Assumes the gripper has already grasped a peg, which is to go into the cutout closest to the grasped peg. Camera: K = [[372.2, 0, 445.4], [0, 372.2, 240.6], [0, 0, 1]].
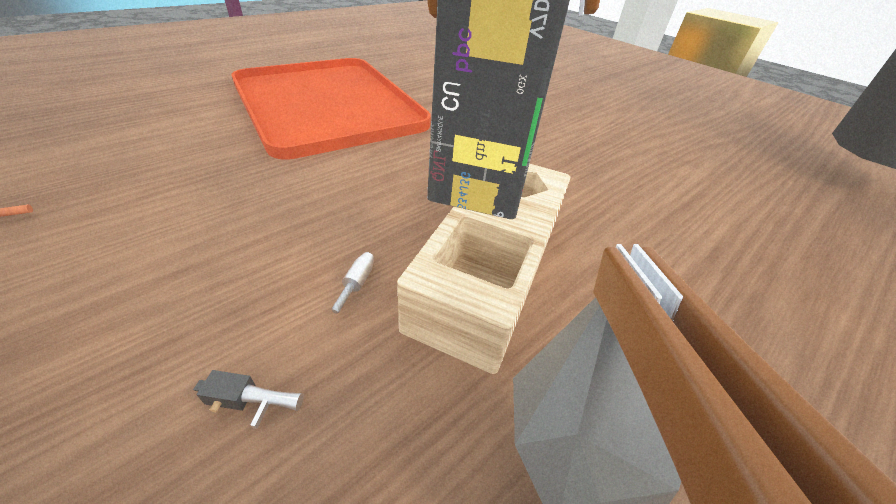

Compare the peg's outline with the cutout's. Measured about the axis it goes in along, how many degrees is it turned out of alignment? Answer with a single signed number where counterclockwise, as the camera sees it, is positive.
+9 degrees
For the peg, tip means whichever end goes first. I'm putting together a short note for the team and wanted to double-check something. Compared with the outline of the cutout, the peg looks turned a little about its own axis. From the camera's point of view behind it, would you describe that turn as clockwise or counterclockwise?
Counterclockwise
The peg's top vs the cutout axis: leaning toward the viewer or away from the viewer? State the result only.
away
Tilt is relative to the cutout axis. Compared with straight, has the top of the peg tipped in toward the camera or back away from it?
It has tipped 2 degrees back away from the camera.
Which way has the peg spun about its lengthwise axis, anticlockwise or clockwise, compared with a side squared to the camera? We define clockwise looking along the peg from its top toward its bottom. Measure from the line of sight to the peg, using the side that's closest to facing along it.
clockwise
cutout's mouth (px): [485, 247]
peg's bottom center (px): [479, 188]
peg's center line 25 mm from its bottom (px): [487, 131]
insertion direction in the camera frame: [-0.07, 0.74, 0.67]
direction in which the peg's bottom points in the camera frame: [-0.08, 0.76, 0.65]
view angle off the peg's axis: 58°
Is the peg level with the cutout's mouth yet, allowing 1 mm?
no
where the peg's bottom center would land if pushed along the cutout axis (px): [470, 244]
